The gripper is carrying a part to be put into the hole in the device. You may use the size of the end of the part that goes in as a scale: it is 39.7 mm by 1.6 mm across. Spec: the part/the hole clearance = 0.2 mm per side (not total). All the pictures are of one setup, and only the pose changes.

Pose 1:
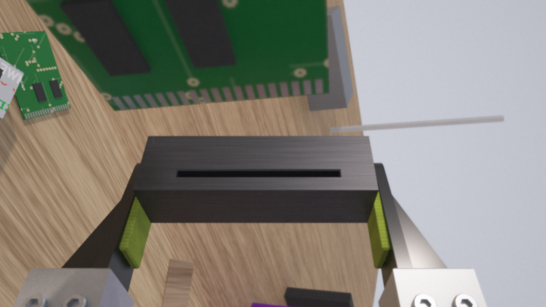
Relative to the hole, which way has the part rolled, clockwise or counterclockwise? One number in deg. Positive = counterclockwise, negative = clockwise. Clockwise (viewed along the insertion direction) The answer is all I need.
0
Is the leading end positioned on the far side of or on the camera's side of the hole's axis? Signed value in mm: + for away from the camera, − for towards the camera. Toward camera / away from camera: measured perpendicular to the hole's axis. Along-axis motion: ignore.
-3.1
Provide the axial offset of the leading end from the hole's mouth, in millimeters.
28.1 mm

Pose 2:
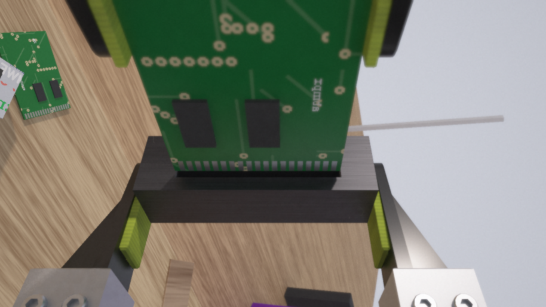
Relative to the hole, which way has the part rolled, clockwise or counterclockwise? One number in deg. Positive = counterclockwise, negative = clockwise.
0
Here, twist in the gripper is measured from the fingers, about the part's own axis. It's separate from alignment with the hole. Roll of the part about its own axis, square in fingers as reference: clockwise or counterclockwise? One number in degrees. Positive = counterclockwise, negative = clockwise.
0
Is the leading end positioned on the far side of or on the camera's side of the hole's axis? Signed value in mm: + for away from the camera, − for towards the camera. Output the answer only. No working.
0.0
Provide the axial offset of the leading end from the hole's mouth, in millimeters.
1.8 mm

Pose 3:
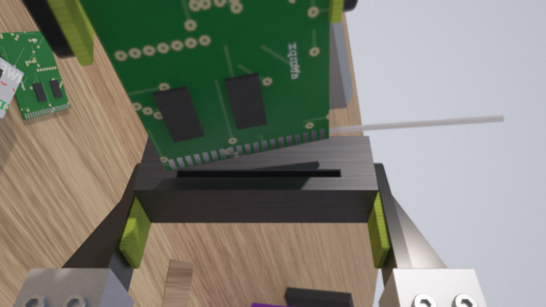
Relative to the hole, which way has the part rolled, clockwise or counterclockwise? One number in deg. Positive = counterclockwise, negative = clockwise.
11
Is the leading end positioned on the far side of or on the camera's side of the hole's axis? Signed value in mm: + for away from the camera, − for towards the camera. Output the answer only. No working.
3.4
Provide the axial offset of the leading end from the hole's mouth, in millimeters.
4.1 mm

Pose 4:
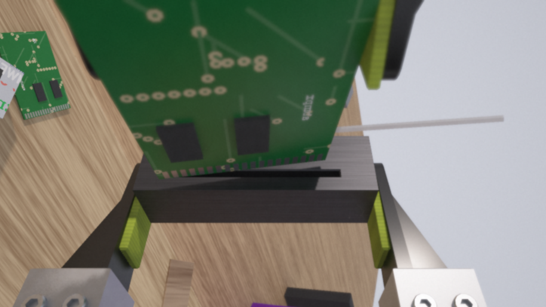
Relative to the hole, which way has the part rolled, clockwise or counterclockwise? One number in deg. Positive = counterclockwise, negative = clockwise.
9
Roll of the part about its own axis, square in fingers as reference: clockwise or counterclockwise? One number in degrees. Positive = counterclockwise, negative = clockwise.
9
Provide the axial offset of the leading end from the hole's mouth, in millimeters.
2.7 mm

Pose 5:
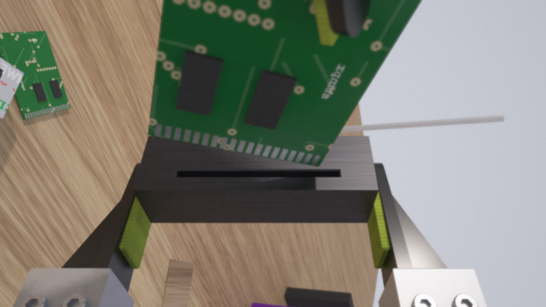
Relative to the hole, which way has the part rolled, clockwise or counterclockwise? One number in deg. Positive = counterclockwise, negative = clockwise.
3
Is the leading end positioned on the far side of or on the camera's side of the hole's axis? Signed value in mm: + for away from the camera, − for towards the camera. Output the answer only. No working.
1.0
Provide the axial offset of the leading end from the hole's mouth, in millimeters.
8.4 mm

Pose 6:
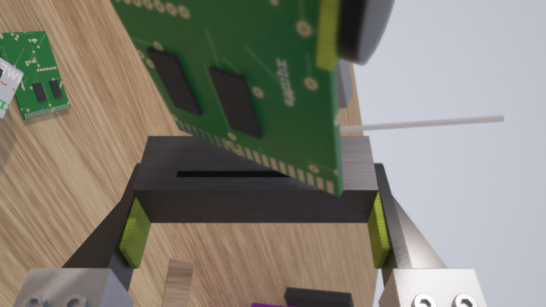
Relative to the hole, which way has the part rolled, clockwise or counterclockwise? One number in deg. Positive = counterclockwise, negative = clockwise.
-32
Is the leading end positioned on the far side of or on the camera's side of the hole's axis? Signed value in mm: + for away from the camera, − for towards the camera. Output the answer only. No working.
-7.5
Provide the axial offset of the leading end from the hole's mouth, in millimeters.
15.6 mm

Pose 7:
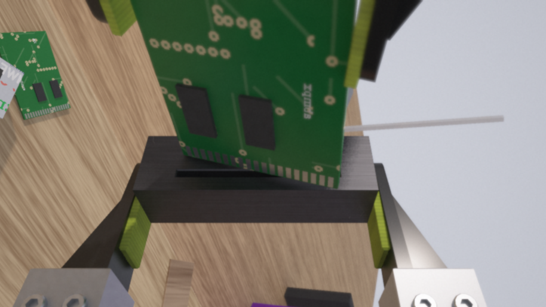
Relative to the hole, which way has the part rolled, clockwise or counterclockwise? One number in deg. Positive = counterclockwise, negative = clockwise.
-18
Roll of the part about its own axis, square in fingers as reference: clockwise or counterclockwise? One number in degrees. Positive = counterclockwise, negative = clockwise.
0
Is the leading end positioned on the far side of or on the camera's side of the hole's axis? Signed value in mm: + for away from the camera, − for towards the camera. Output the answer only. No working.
0.2
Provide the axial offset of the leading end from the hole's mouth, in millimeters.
1.4 mm

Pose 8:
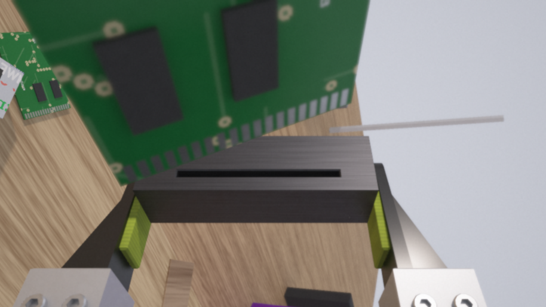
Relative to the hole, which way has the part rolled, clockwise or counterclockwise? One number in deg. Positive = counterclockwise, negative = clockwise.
26
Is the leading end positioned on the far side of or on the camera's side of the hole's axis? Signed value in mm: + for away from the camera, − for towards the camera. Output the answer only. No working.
-14.7
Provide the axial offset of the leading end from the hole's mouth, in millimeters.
29.6 mm
